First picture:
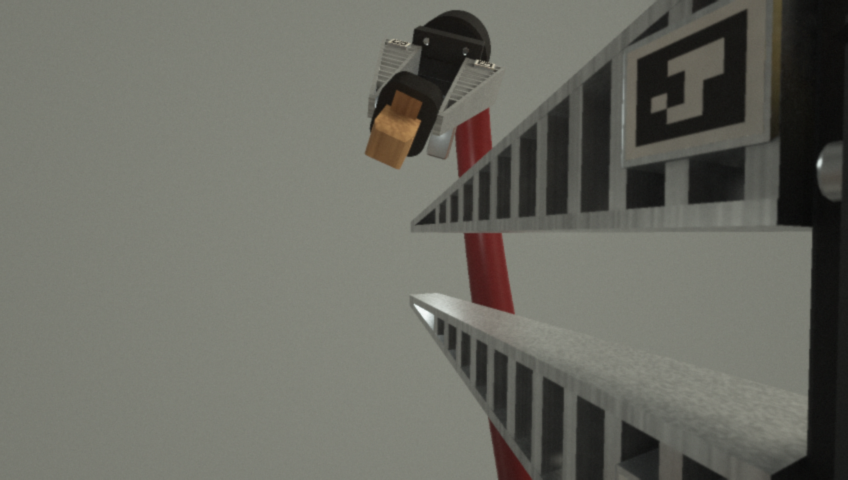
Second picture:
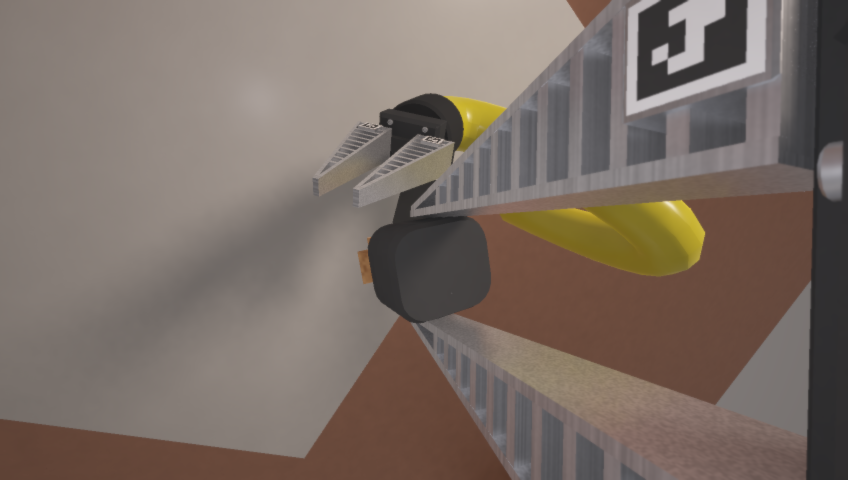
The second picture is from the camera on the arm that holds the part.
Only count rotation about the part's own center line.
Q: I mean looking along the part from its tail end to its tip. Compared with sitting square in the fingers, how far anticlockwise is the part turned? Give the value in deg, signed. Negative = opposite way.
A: 12
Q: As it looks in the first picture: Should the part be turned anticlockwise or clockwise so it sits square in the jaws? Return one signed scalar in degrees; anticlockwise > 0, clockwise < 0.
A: 12
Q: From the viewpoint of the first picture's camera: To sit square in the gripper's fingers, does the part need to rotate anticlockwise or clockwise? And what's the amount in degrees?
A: anticlockwise, 12°
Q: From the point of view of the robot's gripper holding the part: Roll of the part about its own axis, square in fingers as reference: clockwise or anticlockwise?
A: anticlockwise
